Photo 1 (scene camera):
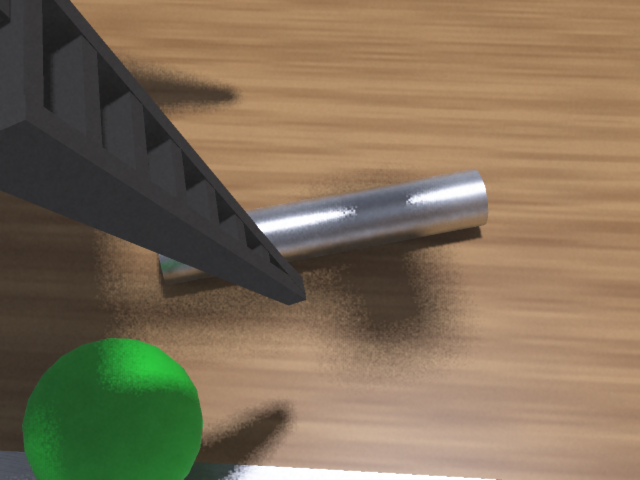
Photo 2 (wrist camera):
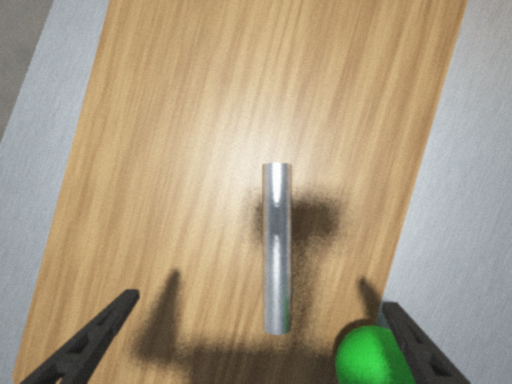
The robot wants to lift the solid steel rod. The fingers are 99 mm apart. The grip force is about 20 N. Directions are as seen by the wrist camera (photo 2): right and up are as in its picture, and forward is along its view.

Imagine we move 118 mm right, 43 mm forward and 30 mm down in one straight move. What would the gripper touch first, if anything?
The ball

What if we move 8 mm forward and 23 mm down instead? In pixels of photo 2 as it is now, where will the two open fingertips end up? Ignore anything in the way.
(146, 339) and (374, 352)
